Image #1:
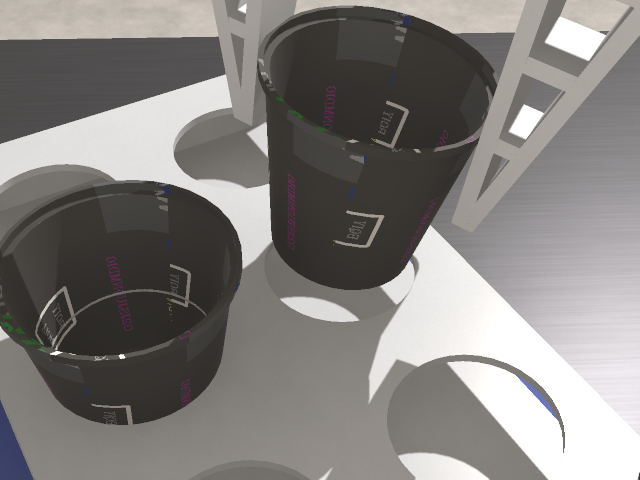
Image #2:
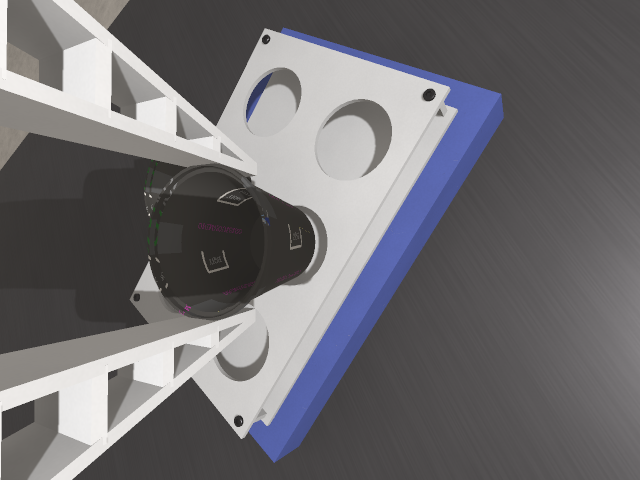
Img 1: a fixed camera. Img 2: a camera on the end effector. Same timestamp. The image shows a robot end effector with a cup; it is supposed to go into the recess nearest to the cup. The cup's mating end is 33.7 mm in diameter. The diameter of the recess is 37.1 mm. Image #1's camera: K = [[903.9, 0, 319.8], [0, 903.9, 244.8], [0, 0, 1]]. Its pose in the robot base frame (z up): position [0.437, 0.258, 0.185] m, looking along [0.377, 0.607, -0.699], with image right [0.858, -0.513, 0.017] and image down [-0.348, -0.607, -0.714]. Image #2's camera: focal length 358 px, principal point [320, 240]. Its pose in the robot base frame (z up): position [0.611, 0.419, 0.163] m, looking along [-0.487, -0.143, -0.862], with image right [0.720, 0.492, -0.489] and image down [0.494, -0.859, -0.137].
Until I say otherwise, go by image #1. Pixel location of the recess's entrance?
[339, 264]
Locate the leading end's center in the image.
[341, 237]
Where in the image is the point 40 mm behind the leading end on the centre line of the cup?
[375, 101]
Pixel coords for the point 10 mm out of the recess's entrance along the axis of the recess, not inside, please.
[341, 235]
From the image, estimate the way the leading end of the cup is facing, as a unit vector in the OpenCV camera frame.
[-0.16, 0.70, 0.70]
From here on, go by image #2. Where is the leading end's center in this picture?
[280, 242]
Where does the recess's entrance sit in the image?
[292, 244]
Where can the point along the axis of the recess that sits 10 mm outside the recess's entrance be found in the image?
[279, 242]
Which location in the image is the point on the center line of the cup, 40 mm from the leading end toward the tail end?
[217, 241]
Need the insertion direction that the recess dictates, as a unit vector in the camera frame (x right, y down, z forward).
[0.49, 0.14, 0.86]
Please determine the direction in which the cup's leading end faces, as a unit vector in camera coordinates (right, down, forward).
[0.44, 0.01, 0.90]
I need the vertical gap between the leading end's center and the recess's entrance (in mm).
9.1 mm
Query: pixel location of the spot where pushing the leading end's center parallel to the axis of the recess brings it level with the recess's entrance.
[292, 244]
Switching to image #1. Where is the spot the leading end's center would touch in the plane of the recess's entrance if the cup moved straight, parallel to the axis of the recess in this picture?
[340, 263]
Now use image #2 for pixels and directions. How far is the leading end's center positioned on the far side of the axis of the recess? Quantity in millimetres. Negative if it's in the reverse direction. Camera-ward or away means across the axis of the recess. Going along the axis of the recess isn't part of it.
-0.2
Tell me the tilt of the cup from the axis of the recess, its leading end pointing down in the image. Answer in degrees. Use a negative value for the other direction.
-7
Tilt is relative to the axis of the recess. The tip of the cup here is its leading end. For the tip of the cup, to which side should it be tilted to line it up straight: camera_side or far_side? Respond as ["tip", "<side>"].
["tip", "camera_side"]
